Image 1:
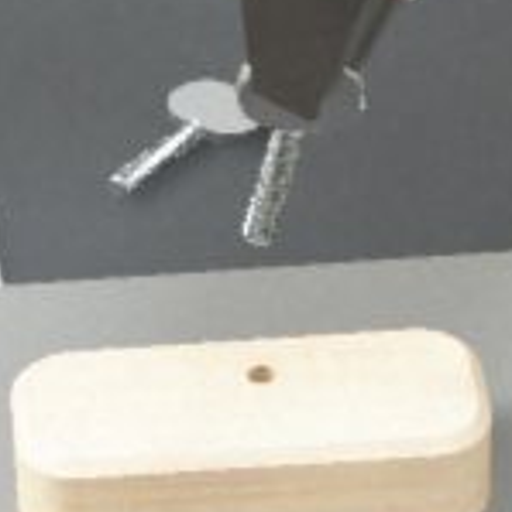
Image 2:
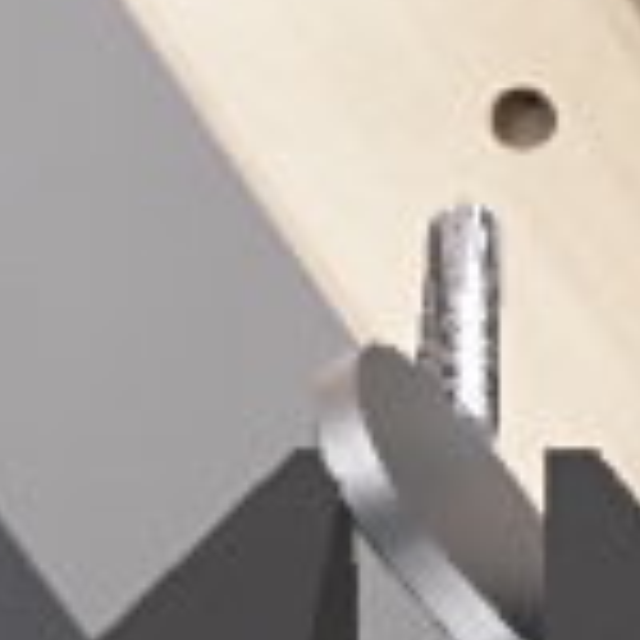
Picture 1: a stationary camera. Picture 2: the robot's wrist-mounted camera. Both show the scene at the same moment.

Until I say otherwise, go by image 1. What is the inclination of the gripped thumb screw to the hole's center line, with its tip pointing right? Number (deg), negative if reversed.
-13
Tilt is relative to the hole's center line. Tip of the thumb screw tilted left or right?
Left
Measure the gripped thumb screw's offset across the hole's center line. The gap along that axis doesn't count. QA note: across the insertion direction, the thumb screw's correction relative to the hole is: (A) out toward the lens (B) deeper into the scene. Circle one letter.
B
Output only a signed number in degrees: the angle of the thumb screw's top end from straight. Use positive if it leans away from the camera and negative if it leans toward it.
-4
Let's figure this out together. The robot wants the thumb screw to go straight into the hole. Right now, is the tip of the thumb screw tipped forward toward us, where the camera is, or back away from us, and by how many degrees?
Back away from us, 4 degrees.
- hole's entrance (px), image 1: [261, 374]
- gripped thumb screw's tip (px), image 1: [257, 235]
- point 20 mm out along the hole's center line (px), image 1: [259, 259]
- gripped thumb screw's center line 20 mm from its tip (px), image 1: [291, 122]
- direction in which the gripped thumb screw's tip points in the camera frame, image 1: [-0.13, 0.72, 0.68]
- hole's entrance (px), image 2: [522, 119]
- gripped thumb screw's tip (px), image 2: [465, 234]
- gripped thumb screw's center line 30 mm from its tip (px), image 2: [445, 580]
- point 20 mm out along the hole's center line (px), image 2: [500, 197]
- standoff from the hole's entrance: 25.3 mm
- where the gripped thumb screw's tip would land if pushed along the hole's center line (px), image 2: [499, 129]
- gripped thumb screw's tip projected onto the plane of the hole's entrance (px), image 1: [260, 382]
